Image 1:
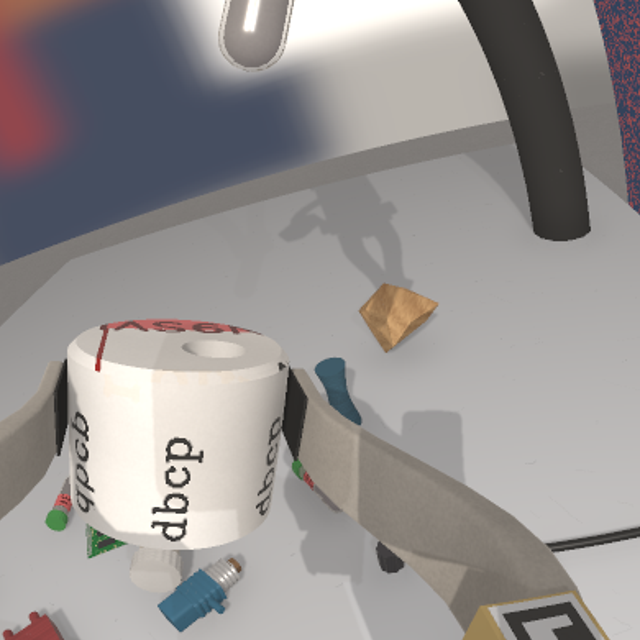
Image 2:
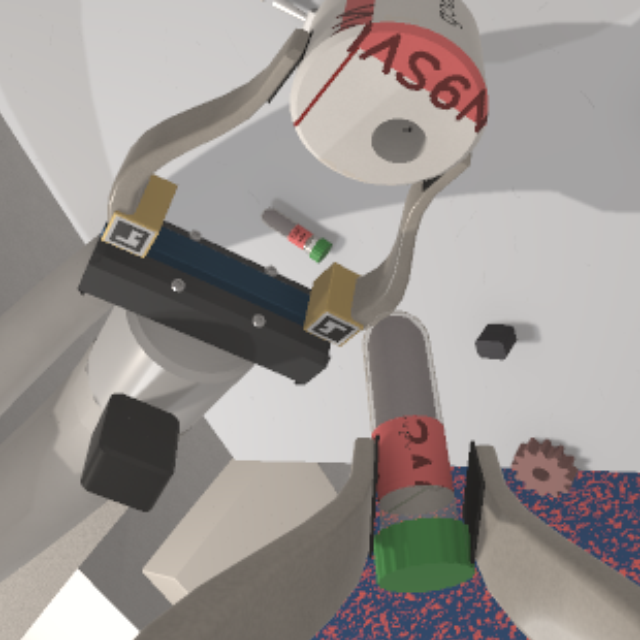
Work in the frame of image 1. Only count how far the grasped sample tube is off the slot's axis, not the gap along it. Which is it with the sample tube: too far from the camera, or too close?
Too close to the camera, 3.1 mm.

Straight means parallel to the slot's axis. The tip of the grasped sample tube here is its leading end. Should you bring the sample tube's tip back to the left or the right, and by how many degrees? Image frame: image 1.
The right, 9°

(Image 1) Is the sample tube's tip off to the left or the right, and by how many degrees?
The left, 9°

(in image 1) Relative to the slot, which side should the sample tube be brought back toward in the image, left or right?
Left

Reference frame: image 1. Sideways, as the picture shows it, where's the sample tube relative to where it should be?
Too far right

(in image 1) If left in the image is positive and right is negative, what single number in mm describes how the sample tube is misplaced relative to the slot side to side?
-3.9 mm
